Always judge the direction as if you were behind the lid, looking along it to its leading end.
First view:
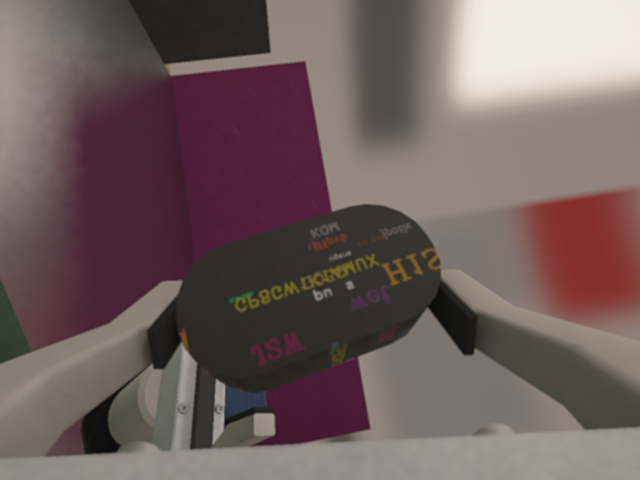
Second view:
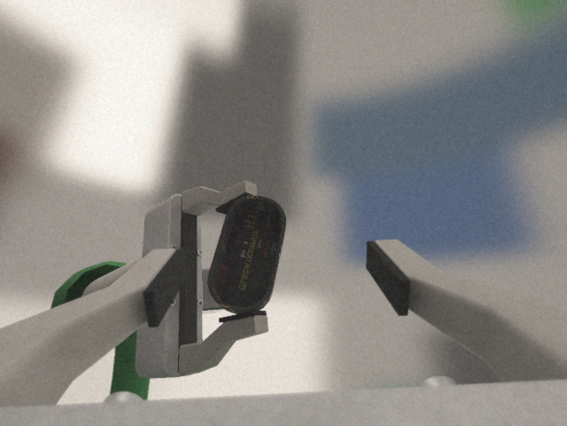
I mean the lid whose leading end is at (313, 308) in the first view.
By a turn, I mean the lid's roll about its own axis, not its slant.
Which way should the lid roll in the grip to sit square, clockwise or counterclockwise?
clockwise
